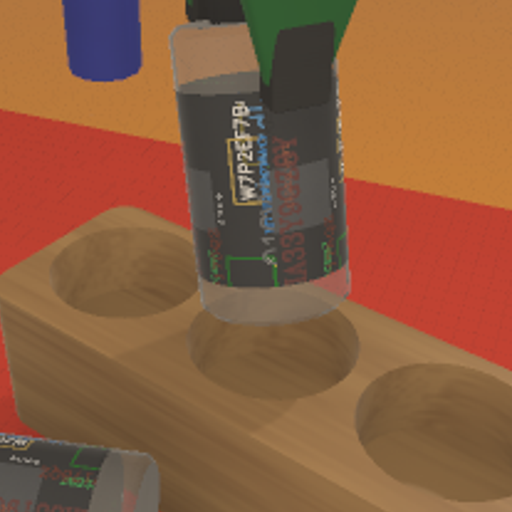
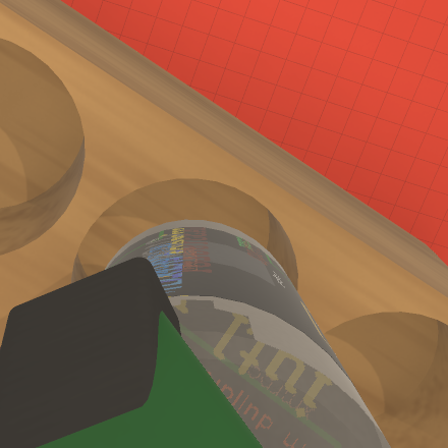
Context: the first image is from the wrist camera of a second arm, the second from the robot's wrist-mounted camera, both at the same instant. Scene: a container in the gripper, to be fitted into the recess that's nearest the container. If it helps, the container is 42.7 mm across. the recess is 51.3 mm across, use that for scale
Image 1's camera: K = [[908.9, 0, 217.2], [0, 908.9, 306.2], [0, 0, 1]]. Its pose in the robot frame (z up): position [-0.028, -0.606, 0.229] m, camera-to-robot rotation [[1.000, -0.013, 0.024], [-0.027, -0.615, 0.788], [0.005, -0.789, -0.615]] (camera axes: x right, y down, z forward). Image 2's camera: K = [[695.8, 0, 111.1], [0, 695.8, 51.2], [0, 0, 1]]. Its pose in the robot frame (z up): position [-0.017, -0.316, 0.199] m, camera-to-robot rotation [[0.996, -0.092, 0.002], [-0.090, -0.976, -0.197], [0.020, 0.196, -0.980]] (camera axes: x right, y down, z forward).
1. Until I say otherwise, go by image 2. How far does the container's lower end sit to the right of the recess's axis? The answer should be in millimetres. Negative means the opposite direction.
0
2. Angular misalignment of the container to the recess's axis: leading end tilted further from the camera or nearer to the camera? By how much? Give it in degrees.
18 deg further
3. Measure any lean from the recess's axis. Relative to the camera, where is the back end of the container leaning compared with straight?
Toward the camera
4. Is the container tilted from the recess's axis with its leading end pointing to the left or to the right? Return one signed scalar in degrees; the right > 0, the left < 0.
+4
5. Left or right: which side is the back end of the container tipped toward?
Left
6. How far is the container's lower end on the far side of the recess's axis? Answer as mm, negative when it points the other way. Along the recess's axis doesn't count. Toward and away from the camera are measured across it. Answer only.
0
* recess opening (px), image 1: (272, 340)
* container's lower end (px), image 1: (275, 299)
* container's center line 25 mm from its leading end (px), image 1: (268, 215)
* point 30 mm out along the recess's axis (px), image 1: (277, 256)
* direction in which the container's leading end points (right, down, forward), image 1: [0.11, 0.93, 0.36]
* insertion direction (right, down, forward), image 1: [-0.01, 0.79, 0.61]
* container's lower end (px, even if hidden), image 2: (194, 324)
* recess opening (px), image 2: (184, 285)
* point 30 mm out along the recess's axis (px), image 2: (205, 371)
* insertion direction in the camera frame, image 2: [-0.02, -0.20, 0.98]
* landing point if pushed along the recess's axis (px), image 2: (185, 285)
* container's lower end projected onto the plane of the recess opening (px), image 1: (273, 339)
